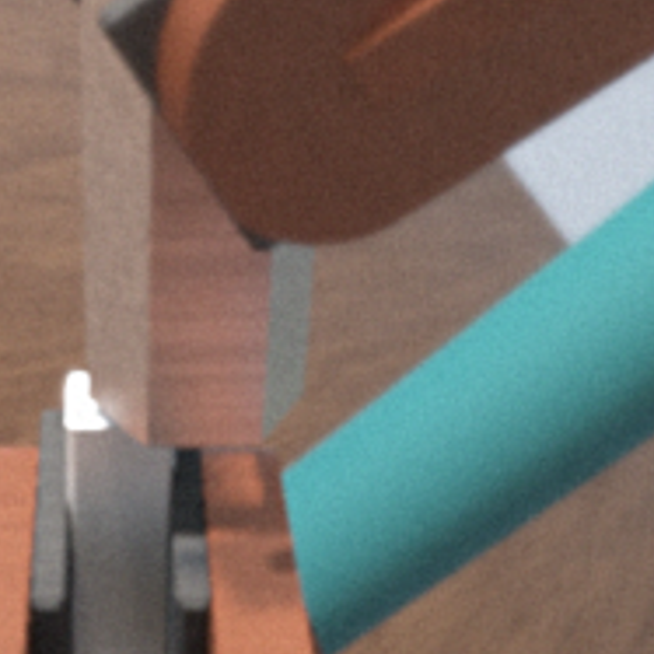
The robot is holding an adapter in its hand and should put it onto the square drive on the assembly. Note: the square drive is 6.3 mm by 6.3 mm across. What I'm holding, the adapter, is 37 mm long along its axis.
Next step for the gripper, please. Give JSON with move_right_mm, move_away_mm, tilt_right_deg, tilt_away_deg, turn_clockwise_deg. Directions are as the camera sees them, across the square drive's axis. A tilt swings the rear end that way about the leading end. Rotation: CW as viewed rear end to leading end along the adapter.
{"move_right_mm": -4.6, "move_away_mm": 1.0, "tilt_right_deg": 0, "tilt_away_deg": 0, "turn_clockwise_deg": 3}
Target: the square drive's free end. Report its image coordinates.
(120, 400)
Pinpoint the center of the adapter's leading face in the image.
(195, 400)
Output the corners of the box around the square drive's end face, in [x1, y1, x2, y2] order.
[66, 374, 173, 426]
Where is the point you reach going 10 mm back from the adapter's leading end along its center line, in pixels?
(199, 246)
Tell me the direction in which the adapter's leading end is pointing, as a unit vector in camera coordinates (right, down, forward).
[0.00, 0.81, 0.58]
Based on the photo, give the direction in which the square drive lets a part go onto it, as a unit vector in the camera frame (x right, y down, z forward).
[0.00, 0.81, 0.58]
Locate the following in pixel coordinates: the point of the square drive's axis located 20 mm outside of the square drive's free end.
(120, 78)
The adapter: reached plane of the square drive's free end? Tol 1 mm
Yes
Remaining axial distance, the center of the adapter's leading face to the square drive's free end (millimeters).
0.7 mm
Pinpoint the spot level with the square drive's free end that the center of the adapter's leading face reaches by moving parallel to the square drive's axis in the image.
(194, 409)
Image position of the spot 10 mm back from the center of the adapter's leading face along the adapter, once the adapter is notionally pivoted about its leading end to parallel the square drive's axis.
(199, 246)
